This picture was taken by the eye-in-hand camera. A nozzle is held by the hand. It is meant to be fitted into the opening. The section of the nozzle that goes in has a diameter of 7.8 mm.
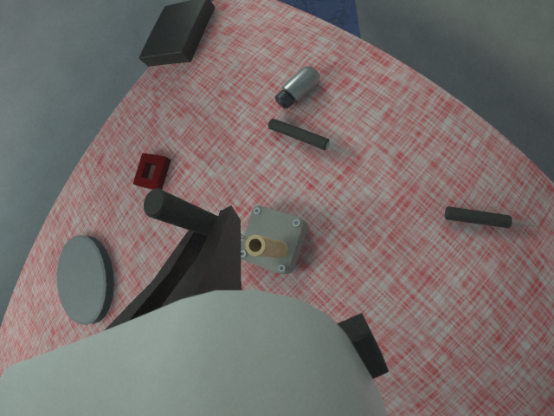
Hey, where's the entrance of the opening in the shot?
[255, 245]

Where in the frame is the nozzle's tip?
[245, 238]

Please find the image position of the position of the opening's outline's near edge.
[261, 246]

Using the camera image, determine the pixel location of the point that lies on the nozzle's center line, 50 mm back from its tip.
[209, 224]

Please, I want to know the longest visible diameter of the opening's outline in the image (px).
14 px

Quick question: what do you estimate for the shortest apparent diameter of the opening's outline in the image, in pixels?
12 px

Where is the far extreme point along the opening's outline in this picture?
[249, 244]

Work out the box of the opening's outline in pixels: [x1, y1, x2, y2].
[248, 238, 261, 252]

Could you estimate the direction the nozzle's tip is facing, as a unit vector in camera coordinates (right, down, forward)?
[0.28, 0.23, 0.93]

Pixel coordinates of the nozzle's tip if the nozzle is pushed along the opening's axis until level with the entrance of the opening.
[253, 239]

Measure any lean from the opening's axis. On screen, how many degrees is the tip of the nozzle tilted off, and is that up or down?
3°, down

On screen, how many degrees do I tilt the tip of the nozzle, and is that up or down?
3°, up

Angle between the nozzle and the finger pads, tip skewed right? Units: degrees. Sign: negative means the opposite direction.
0

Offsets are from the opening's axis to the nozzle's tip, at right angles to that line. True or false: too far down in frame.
False

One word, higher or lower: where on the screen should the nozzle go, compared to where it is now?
lower

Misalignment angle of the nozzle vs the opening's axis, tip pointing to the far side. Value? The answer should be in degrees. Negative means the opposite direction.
1

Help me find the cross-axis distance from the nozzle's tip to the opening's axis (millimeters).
4 mm
